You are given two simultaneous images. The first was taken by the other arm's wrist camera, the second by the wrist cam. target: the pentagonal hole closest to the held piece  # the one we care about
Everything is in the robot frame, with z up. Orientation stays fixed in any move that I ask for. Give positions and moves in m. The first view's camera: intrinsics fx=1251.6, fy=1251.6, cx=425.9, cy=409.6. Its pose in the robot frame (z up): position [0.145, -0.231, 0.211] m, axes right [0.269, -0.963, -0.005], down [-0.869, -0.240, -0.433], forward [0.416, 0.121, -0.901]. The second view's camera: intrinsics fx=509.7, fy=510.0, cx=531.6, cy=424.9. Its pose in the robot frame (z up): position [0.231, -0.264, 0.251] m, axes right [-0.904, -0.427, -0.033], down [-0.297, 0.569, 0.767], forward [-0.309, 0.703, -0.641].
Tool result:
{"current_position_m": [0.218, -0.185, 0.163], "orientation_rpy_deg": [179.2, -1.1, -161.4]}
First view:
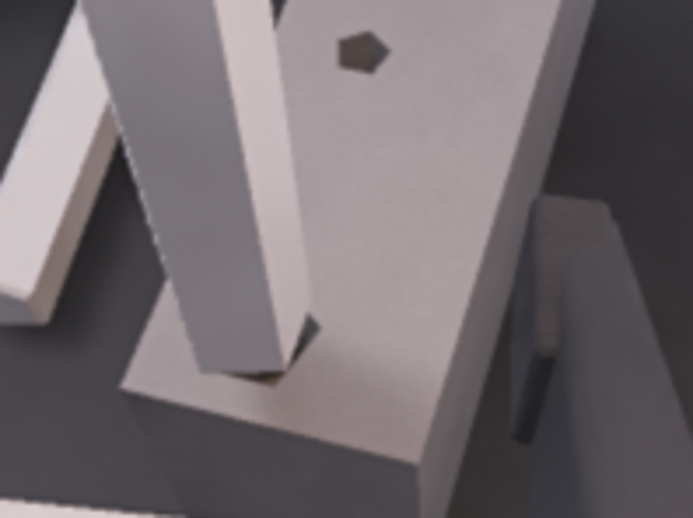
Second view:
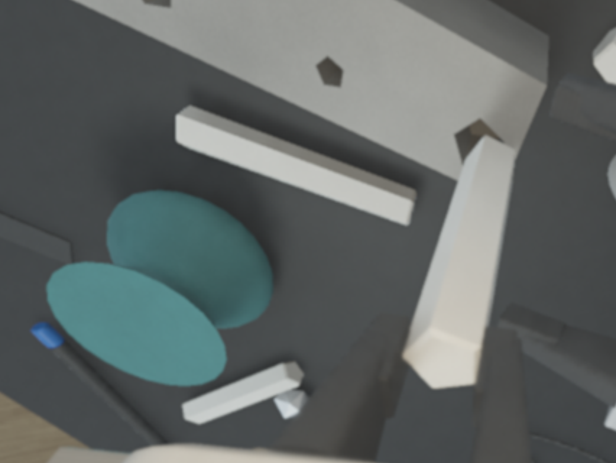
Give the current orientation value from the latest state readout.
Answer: [179.2, -1.1, -161.4]

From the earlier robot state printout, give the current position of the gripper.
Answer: [0.218, -0.185, 0.163]

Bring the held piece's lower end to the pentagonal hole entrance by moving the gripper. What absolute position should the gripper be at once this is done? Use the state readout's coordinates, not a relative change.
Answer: [0.223, -0.183, 0.151]
